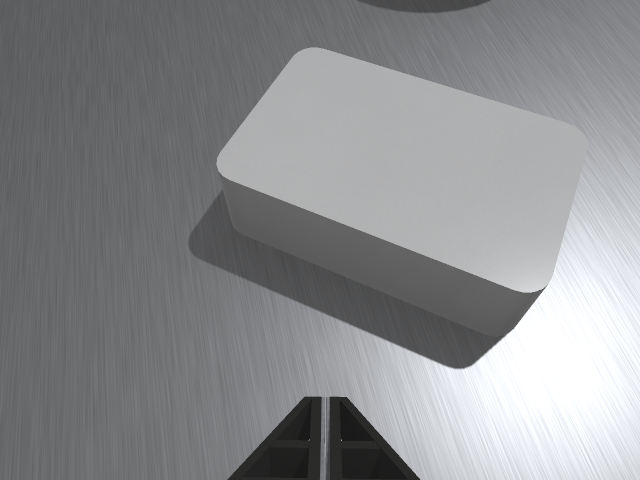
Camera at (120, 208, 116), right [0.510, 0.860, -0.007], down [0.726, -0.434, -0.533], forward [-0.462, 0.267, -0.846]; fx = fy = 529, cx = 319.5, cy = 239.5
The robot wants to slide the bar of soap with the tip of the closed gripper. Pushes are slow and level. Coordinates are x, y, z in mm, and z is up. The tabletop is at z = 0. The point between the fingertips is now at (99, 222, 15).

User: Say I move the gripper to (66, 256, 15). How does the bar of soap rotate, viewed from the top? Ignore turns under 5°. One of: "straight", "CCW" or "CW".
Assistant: straight

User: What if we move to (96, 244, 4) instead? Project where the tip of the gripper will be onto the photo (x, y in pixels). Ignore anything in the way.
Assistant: (405, 363)
